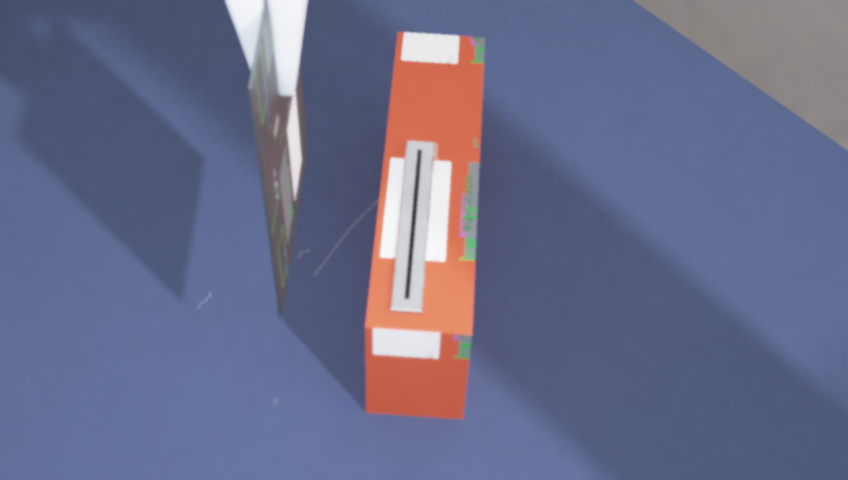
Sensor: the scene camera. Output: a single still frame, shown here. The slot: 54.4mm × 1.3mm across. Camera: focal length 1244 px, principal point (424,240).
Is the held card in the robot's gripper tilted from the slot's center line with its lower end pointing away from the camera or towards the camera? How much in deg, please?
4° away
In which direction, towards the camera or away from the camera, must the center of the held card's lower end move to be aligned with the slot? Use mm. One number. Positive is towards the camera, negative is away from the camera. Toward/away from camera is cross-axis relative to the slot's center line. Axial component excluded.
-11.7
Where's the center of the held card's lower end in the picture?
(293,227)
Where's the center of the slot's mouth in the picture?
(413,220)
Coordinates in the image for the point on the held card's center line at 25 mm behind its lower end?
(287,169)
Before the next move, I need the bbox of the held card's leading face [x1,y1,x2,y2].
[279, 151, 306, 310]
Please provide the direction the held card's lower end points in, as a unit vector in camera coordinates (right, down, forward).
[-0.03, 0.57, 0.82]
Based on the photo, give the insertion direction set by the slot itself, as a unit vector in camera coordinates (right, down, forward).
[-0.03, 0.63, 0.78]
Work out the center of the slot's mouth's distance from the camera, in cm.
34.7 cm
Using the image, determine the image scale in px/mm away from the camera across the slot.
2.8
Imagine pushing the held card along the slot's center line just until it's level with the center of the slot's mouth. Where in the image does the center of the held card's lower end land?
(296,255)
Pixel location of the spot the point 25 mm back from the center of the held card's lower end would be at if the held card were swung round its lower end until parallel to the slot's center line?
(288,163)
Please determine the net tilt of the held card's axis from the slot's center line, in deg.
4
